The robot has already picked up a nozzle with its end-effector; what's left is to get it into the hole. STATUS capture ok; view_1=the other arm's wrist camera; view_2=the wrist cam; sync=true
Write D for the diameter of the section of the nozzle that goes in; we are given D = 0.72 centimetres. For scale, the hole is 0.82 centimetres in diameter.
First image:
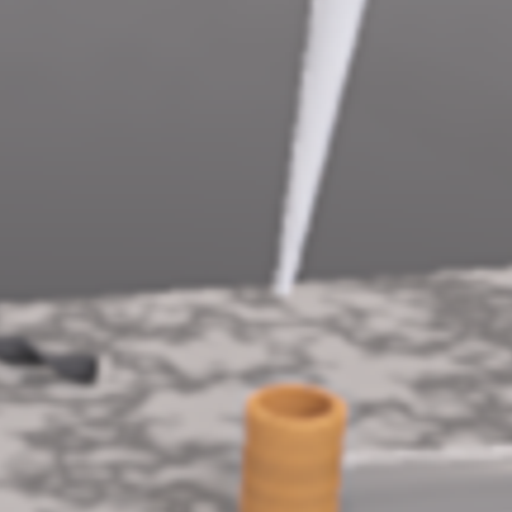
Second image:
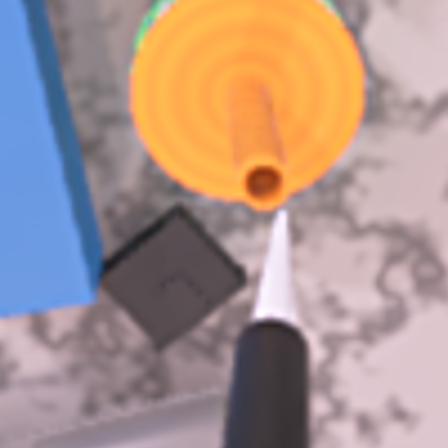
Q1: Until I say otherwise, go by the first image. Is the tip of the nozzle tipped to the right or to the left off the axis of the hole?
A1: left

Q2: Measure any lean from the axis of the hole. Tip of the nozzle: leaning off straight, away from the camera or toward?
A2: Away

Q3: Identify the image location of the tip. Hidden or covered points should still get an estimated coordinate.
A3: (282, 292)

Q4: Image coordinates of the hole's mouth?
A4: (296, 403)

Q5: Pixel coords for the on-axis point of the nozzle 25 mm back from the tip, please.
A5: (325, 67)

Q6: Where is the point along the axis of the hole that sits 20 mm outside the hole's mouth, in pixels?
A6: (309, 230)

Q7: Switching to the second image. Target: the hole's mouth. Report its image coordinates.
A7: (264, 184)

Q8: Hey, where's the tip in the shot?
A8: (281, 213)

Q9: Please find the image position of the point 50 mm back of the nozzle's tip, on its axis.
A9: (273, 334)

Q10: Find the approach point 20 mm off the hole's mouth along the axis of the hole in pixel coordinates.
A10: (272, 226)

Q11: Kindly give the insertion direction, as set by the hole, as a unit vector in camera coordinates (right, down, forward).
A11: [0.06, -0.24, 0.97]

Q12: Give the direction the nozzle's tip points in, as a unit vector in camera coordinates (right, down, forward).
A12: [0.18, -0.18, 0.97]

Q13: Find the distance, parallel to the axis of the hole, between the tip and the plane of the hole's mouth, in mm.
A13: 13 mm

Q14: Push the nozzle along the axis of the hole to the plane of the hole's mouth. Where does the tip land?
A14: (276, 186)

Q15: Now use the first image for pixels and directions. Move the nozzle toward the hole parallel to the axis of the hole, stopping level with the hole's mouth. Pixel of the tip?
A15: (275, 399)

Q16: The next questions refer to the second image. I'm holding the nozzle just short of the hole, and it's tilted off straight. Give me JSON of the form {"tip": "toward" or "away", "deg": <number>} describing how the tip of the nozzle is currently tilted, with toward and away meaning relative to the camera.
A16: {"tip": "away", "deg": 4.7}
